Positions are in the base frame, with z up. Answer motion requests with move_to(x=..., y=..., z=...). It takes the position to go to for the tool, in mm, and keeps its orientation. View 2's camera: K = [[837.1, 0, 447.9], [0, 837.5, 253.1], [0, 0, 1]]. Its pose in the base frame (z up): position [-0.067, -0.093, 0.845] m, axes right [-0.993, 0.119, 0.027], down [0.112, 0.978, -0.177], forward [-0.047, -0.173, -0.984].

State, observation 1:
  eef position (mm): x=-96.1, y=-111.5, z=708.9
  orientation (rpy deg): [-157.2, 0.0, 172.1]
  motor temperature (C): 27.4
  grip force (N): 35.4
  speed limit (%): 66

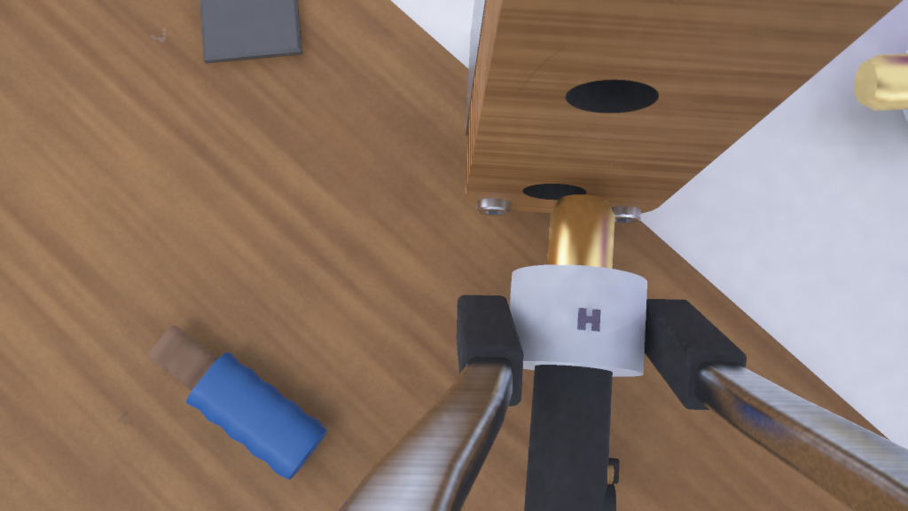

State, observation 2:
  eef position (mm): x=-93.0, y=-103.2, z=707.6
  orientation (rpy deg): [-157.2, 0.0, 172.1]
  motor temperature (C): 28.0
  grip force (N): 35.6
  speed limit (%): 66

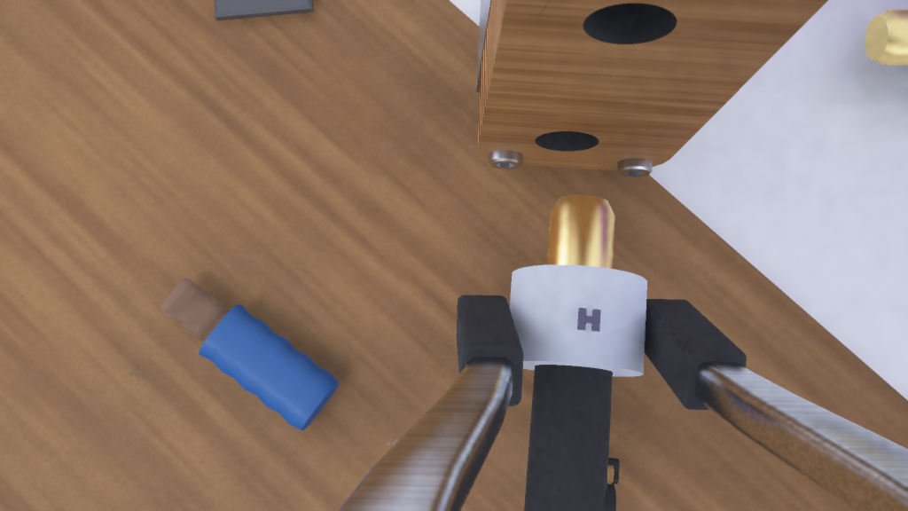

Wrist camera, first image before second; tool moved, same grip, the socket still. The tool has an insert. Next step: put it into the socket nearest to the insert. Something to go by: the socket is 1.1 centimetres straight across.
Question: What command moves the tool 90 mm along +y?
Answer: move_to(x=-93.0, y=-13.2, z=707.6)
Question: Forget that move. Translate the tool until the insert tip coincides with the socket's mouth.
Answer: move_to(x=-92.4, y=-114.8, z=704.3)
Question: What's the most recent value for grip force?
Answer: 35.6 N
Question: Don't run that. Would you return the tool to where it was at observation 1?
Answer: move_to(x=-96.1, y=-111.5, z=708.9)
